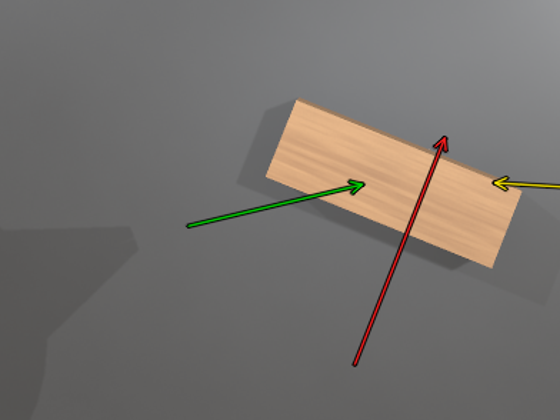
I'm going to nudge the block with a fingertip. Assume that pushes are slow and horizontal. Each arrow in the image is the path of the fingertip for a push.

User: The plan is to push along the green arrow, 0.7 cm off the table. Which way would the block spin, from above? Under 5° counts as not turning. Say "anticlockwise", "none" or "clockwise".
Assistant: clockwise
